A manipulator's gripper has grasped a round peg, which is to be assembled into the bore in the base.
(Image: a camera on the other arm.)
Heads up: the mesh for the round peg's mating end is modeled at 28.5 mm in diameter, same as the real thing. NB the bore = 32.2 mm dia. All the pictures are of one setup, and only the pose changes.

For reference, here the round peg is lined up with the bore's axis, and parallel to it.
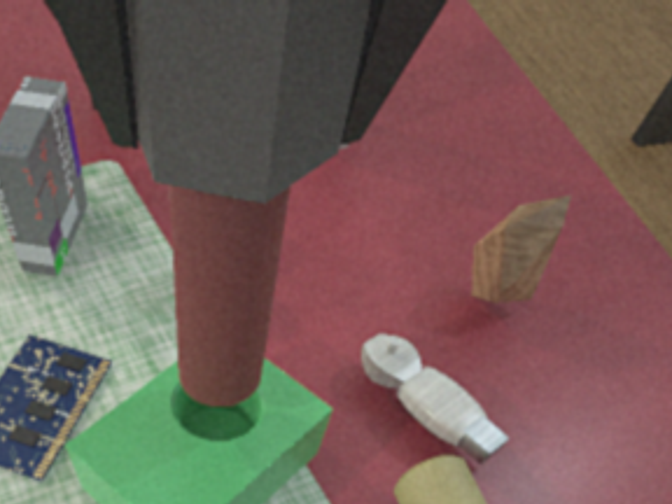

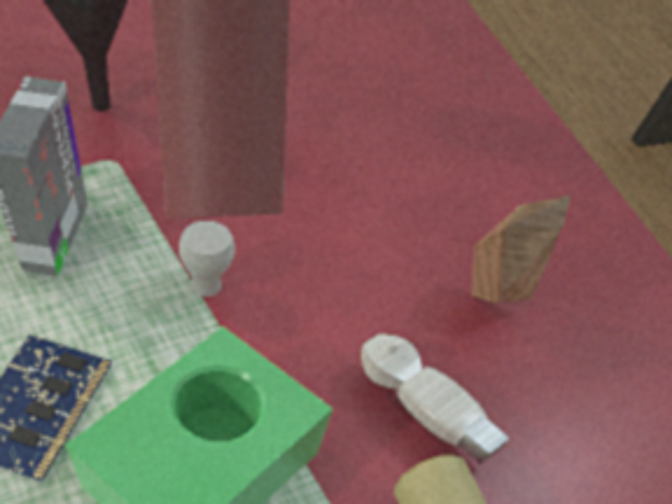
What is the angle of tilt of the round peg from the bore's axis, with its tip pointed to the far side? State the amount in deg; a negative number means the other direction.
-34
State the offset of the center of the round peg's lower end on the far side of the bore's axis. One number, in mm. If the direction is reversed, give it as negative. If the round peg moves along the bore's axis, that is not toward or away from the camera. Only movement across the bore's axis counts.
-3
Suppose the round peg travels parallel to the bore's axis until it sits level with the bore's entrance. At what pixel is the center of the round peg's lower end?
(215,408)

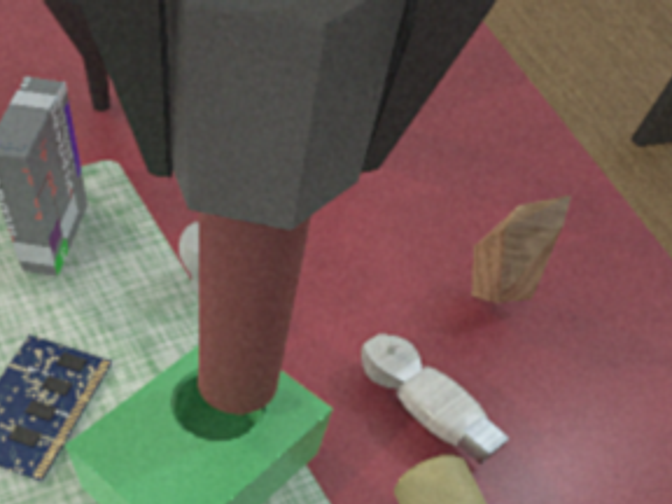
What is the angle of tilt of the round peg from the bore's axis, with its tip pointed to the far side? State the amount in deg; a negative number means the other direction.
0
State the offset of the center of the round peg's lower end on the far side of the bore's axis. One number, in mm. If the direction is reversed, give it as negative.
4
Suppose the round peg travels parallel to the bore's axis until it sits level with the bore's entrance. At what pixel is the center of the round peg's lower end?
(236,396)

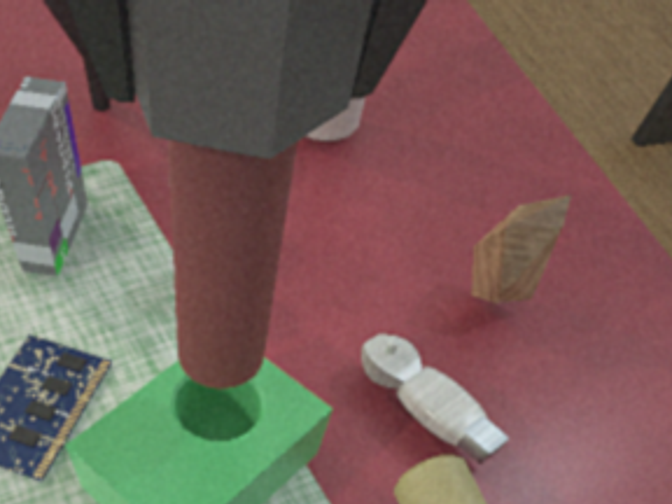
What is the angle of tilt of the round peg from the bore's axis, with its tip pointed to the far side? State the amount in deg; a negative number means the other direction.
0
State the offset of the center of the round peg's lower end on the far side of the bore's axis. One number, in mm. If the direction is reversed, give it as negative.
1
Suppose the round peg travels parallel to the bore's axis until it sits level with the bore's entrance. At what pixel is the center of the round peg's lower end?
(218,401)

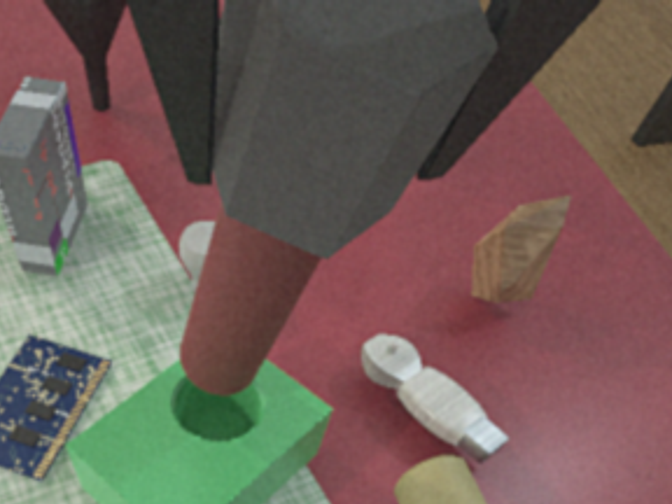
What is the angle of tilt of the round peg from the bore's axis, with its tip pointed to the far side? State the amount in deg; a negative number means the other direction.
9
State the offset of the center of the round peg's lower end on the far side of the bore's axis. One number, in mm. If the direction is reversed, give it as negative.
8
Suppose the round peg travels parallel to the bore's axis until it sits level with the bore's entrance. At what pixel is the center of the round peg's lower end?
(217,385)

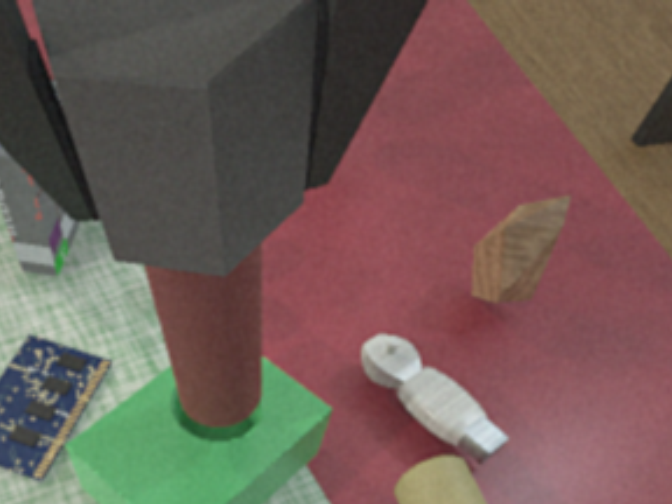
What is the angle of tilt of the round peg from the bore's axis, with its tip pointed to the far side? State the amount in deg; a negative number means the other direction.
8
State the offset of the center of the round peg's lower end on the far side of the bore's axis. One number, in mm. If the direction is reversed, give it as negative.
-6
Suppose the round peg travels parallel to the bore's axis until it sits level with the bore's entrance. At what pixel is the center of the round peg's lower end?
(219,415)

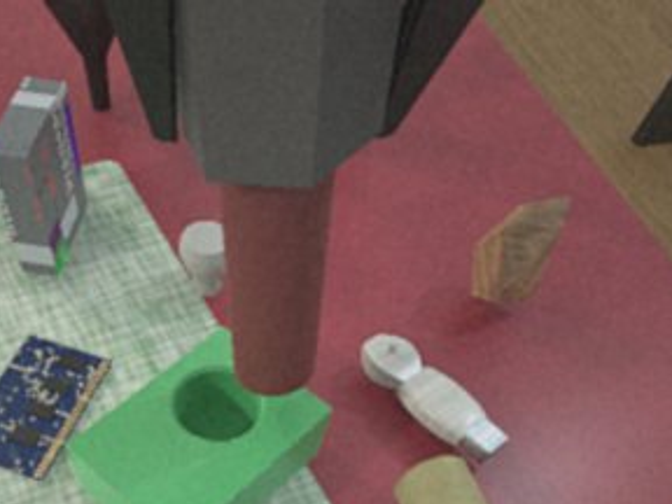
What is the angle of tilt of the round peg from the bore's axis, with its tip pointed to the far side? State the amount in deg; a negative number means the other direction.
0
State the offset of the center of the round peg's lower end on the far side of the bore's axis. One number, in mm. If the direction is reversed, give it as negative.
8
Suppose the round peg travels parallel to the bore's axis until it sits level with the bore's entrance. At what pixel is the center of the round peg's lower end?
(269,390)

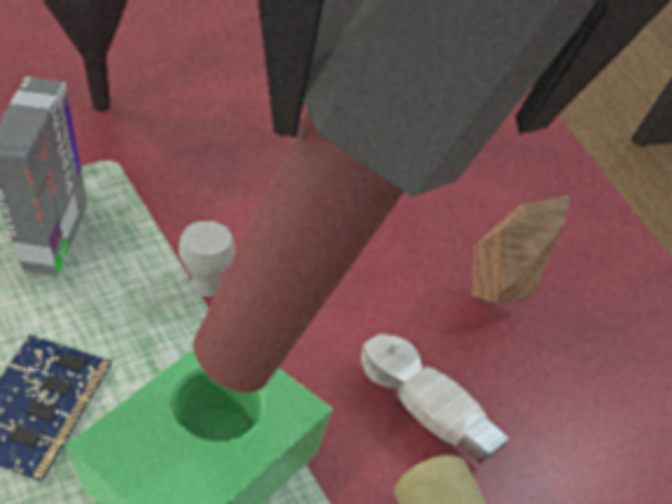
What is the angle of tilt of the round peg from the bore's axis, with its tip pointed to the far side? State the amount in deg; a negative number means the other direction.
-4
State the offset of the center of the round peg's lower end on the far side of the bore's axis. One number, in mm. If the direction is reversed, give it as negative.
1
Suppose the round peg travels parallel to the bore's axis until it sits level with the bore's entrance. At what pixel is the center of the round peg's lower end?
(229,400)
